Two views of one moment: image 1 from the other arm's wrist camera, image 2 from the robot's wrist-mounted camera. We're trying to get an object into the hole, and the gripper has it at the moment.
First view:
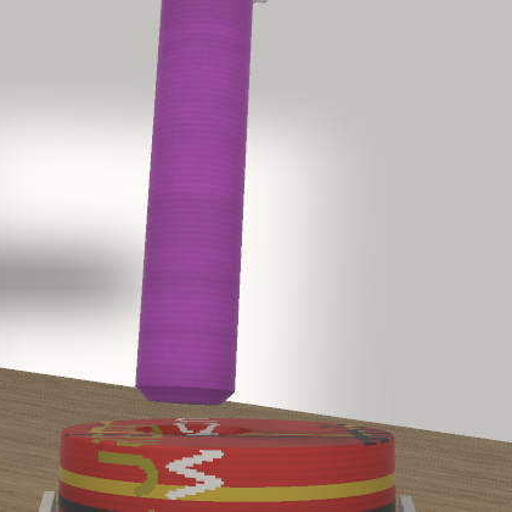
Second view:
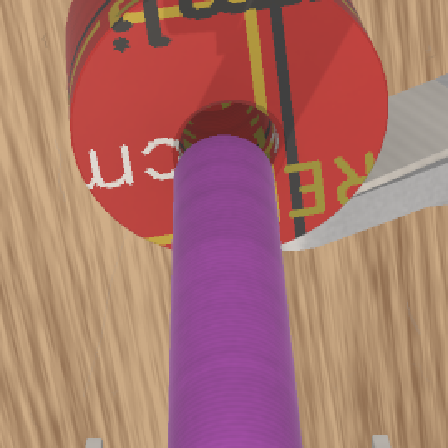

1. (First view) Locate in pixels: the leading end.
[184, 402]

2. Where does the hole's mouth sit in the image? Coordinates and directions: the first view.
[193, 429]

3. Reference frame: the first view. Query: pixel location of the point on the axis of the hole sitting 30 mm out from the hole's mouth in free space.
[197, 142]

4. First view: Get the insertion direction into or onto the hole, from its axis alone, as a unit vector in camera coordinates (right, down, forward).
[-0.01, 0.99, -0.14]

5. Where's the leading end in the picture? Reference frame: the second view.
[223, 173]

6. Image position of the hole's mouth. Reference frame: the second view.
[229, 150]

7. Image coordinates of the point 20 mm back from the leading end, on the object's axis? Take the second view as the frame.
[227, 279]

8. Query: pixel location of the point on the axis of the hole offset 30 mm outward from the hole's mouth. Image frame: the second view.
[272, 321]

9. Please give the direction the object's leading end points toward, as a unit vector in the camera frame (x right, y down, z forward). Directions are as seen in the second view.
[0.00, -0.39, 0.92]

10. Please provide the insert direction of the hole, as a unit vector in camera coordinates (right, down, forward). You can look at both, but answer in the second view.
[-0.11, -0.42, 0.90]

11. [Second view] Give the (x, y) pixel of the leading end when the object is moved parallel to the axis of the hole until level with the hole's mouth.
[220, 160]

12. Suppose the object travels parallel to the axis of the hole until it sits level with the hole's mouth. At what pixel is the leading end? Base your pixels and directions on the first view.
[183, 428]

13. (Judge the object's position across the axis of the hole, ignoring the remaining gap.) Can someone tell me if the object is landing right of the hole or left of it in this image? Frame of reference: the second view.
It's landing left of it.

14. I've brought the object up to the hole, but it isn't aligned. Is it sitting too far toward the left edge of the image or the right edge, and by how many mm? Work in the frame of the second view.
The left edge, 1 mm

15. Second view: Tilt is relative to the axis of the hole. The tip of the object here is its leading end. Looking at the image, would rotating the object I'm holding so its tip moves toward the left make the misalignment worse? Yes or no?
No

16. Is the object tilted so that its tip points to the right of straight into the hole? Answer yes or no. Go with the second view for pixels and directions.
yes

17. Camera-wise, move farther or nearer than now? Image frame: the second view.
Nearer

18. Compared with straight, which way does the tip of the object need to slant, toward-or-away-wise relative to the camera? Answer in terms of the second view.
Toward the camera

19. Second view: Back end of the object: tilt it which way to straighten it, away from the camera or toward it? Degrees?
Away from the camera, 2.9°
